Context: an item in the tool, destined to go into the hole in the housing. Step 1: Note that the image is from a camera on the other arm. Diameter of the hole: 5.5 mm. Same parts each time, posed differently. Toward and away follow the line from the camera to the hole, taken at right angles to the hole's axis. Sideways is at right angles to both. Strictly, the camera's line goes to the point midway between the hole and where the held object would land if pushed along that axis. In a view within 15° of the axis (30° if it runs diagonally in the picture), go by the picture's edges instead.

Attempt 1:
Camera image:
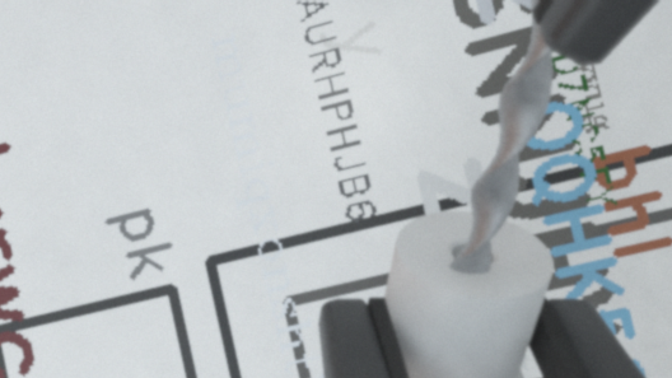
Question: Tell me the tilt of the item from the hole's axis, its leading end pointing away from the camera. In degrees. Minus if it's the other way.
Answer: 7
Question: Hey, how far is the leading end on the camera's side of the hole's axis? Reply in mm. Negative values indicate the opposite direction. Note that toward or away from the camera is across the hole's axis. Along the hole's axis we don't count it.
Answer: 4.5
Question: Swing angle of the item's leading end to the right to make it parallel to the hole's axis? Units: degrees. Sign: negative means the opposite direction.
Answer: 2
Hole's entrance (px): [473, 252]

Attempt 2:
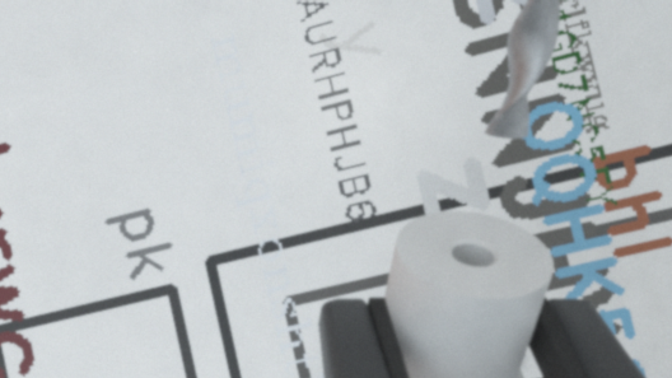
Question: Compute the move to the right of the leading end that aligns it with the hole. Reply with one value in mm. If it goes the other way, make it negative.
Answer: 0.0
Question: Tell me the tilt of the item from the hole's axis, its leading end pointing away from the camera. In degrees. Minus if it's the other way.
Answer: 0
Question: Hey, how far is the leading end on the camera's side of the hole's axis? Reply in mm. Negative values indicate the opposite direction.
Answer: -0.1
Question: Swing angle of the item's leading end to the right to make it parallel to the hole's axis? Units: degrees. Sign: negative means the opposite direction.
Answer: 0
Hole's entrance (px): [473, 252]

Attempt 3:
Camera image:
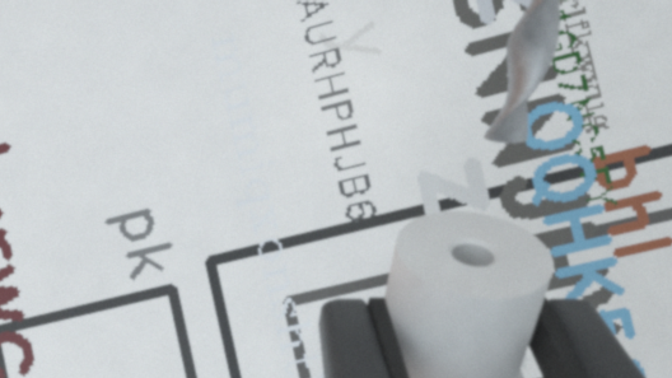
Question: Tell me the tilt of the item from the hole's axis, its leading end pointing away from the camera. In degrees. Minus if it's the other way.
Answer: 3
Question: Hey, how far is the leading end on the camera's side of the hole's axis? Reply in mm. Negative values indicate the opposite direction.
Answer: 1.7
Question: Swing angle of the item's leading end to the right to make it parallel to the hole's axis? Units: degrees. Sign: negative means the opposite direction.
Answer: 1
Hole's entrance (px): [473, 252]

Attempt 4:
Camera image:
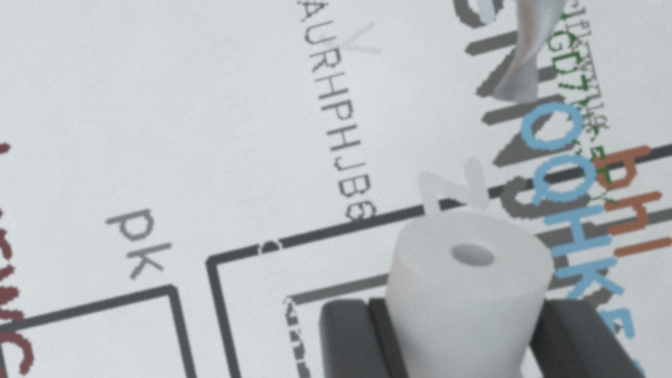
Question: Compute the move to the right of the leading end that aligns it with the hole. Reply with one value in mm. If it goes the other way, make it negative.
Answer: 0.1
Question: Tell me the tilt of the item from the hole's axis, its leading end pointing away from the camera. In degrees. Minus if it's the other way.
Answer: 0
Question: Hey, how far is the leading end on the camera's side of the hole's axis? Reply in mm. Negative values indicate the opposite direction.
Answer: 2.0
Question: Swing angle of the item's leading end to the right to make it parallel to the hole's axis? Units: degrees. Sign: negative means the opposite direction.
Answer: 0
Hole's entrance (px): [473, 252]

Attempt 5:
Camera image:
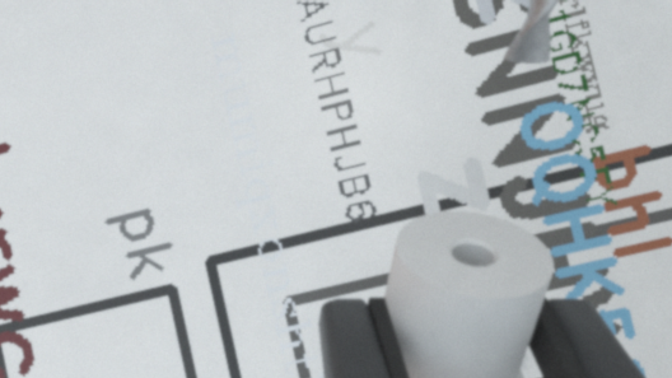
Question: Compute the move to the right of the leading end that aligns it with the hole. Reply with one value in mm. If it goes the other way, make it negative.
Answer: 0.0
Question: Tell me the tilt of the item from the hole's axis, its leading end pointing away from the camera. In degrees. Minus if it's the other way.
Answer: 0
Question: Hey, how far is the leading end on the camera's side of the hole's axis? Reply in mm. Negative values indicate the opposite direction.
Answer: 0.0
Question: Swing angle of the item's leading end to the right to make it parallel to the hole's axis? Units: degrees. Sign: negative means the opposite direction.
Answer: 0
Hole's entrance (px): [473, 252]

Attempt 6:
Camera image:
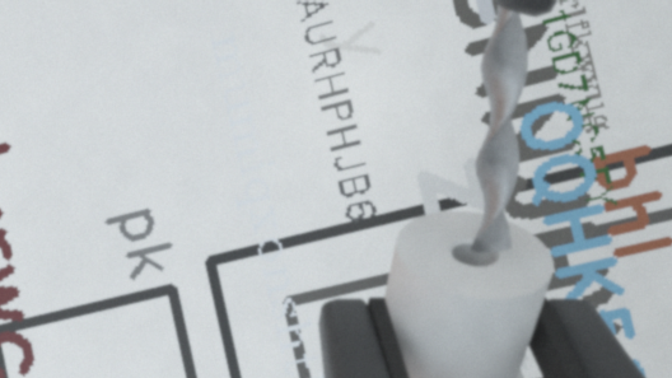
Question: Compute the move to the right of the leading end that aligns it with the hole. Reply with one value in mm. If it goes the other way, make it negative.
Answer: -1.9
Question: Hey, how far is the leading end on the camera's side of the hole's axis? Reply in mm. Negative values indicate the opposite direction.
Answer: -1.1
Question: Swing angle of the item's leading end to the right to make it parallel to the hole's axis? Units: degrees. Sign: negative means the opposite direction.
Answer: -9
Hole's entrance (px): [473, 252]

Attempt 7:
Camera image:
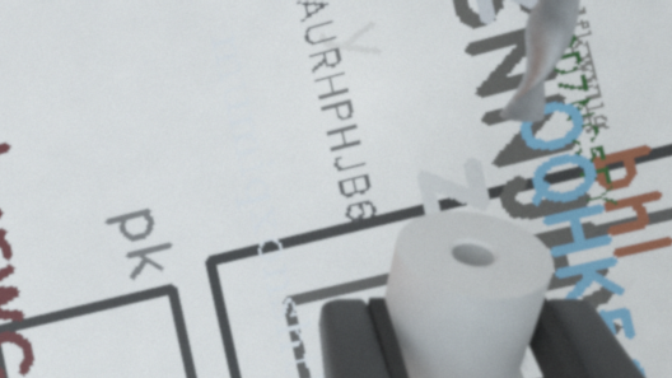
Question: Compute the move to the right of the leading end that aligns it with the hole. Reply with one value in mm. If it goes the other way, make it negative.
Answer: -1.2
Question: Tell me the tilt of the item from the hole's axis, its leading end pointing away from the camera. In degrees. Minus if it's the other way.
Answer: 6
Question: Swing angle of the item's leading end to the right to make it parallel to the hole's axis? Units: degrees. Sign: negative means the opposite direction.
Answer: 2
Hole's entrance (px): [473, 252]
